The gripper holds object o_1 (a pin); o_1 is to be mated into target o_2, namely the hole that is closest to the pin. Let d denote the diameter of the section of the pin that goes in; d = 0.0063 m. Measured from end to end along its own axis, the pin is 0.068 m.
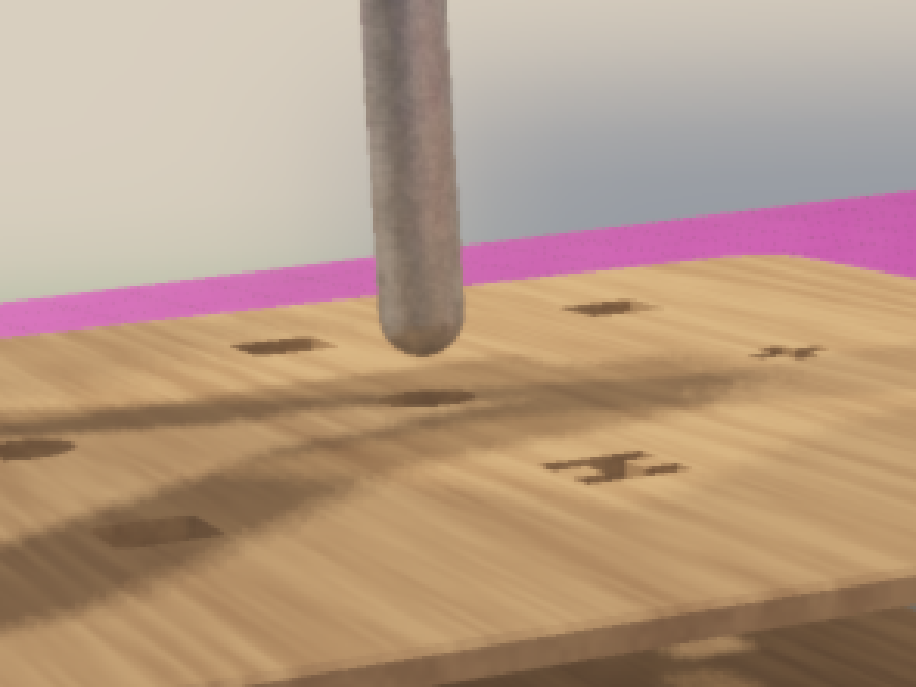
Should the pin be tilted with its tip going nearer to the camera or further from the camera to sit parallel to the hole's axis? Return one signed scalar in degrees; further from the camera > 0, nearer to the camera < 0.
-1
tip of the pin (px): (423, 355)
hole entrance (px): (427, 398)
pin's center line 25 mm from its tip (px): (403, 13)
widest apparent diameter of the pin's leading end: 39 px
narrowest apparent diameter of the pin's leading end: 7 px
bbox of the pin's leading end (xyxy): [404, 352, 443, 359]
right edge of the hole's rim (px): (475, 395)
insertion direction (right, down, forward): [0.05, 1.00, 0.07]
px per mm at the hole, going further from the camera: 2.4
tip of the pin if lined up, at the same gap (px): (424, 355)
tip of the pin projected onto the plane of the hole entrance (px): (426, 398)
